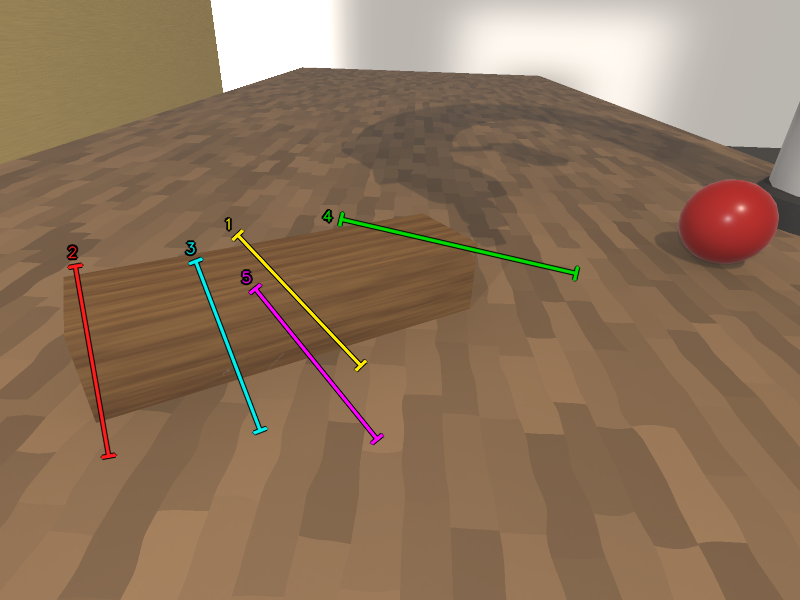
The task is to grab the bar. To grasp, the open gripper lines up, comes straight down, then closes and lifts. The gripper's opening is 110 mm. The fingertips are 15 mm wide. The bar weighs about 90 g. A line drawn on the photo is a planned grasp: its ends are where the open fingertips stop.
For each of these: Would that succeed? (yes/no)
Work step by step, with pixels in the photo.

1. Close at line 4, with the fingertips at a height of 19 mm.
Open fingertips: (341, 219) and (576, 273)
Way in: clear.
The fingers overlap it by 10 mm from their tips.
They only catch its edge, so the first finger pushes it aside.
Answer: no
